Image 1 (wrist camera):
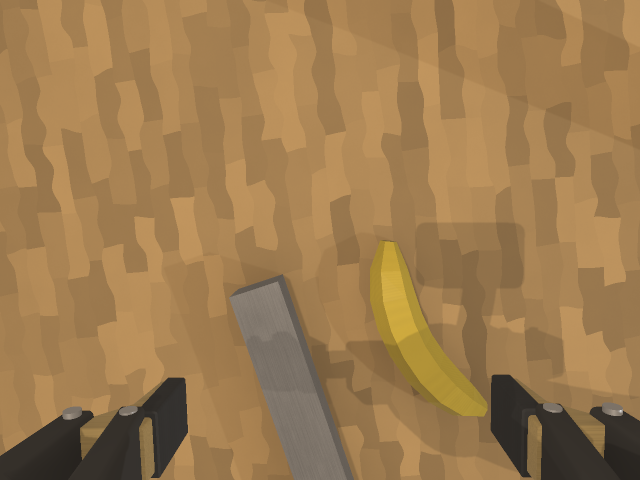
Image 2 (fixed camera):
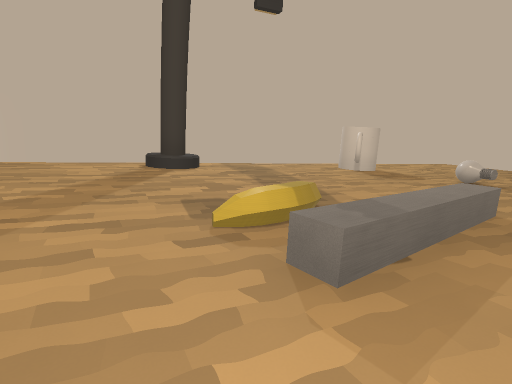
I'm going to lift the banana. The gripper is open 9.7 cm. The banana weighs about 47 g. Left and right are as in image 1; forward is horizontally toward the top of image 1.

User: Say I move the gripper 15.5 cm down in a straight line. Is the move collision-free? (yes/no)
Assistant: no
